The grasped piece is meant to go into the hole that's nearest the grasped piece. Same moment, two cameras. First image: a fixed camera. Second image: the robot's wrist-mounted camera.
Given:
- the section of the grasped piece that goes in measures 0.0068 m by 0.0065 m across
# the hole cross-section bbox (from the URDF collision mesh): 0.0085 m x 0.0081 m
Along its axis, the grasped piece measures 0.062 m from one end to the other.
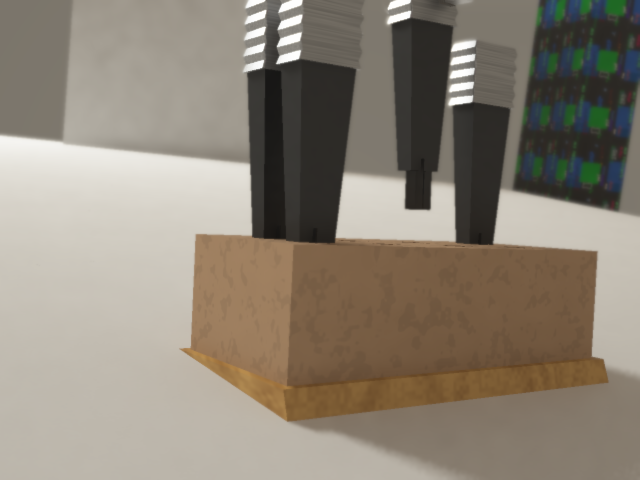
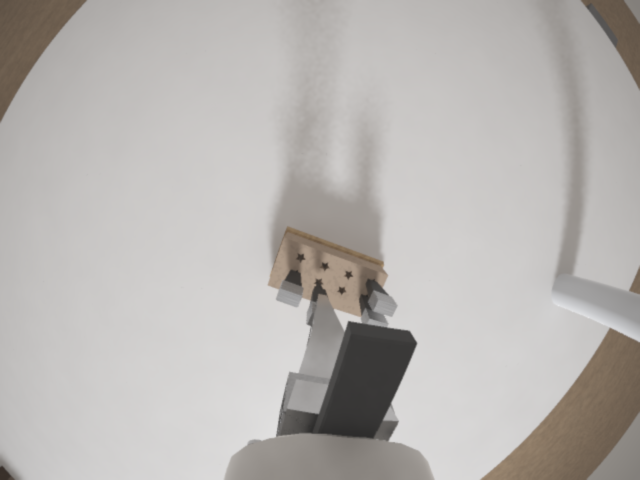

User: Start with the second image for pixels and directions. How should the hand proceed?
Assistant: It's lined up and straight, so push it straight in.
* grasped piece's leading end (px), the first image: (416, 209)
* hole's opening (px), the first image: (415, 242)
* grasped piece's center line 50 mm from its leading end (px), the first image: (423, 8)
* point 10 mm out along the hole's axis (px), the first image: (417, 202)
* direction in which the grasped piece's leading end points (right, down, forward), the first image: [-0.03, 1.00, 0.04]
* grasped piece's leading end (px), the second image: (318, 286)
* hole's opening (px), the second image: (318, 282)
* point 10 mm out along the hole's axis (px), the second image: (318, 286)
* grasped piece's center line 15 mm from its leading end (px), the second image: (319, 293)
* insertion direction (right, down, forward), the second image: [-0.01, -0.19, 0.98]
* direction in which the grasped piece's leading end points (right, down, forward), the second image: [-0.03, -0.20, 0.98]
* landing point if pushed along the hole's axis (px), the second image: (318, 282)
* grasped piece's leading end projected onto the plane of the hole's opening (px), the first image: (414, 242)
